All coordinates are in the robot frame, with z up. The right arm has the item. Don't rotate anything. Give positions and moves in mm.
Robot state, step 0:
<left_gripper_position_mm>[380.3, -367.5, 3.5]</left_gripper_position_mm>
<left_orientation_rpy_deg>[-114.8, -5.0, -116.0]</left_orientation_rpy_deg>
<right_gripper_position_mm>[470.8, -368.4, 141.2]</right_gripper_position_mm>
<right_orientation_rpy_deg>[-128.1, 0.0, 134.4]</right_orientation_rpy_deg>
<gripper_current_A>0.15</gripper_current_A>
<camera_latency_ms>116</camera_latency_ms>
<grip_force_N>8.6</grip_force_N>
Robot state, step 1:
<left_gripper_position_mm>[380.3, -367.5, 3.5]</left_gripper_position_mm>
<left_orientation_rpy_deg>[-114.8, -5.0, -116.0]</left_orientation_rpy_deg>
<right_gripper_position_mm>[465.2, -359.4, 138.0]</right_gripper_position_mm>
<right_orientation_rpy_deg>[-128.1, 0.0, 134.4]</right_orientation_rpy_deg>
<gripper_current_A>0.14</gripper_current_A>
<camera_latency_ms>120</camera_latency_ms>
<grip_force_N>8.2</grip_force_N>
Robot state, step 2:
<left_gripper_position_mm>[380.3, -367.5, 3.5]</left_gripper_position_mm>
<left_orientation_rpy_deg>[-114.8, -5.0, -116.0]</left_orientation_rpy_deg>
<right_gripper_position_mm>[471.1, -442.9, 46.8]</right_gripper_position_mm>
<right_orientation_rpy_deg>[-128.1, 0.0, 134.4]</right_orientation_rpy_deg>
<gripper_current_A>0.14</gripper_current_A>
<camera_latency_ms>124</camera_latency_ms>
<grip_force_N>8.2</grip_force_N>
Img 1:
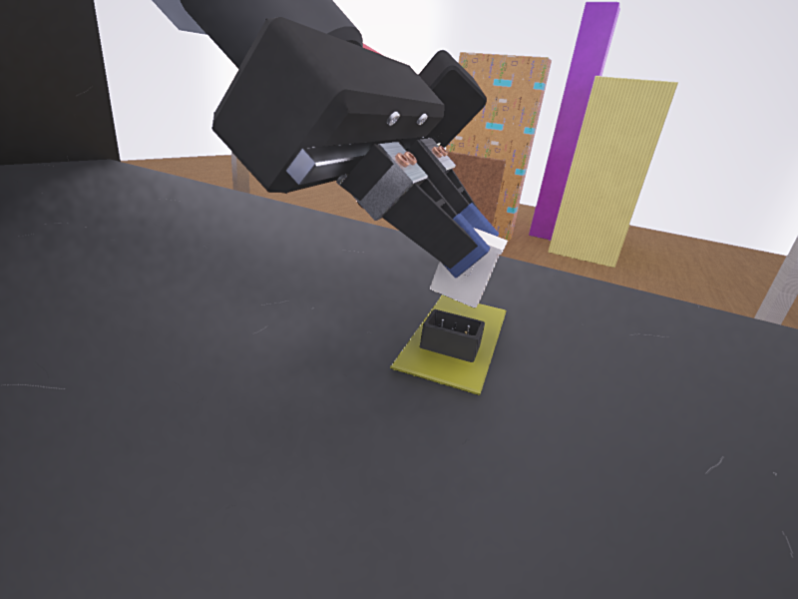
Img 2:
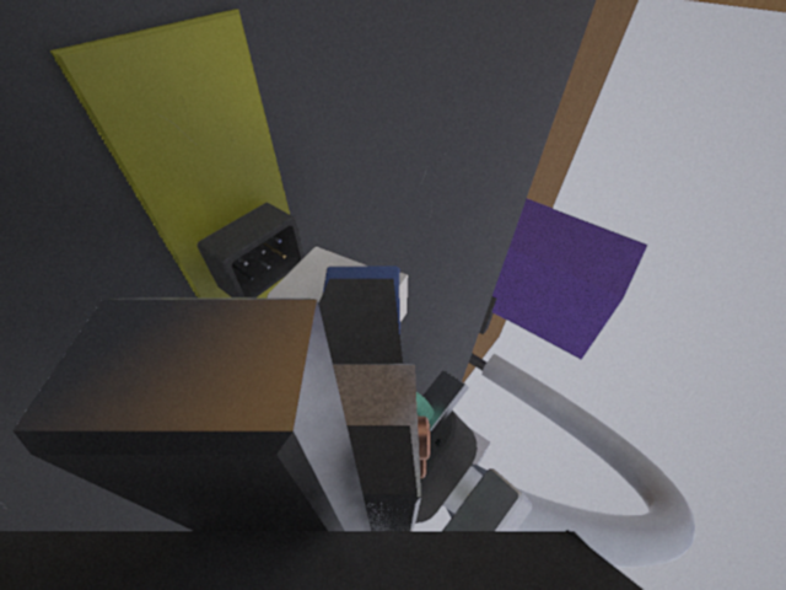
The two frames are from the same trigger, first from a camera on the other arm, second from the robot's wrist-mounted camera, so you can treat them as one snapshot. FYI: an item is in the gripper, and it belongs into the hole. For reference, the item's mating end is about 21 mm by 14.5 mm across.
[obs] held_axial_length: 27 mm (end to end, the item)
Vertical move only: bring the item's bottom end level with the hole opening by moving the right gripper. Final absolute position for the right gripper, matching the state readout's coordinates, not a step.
[471.1, -442.9, 32.8]

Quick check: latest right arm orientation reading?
[-128.1, 0.0, 134.4]
